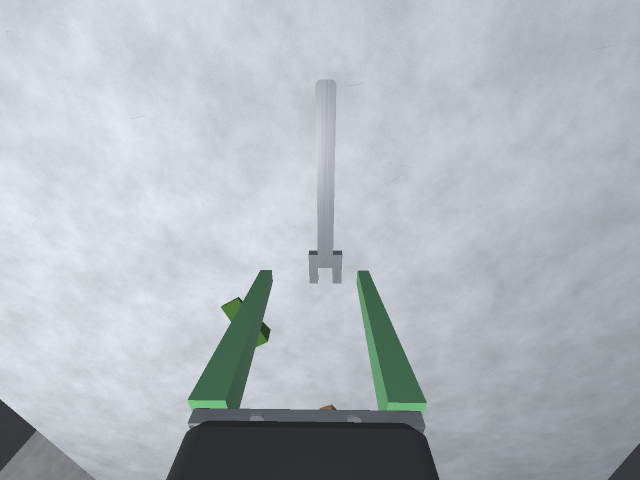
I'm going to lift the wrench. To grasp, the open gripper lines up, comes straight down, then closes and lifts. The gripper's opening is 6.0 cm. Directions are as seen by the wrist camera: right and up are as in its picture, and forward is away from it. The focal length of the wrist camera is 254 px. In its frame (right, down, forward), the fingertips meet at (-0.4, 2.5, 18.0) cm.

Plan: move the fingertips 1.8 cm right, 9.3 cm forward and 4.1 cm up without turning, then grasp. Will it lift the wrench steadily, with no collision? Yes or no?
Yes

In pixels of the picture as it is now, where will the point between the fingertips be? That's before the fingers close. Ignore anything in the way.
(333, 225)

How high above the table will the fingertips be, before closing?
0.7 cm
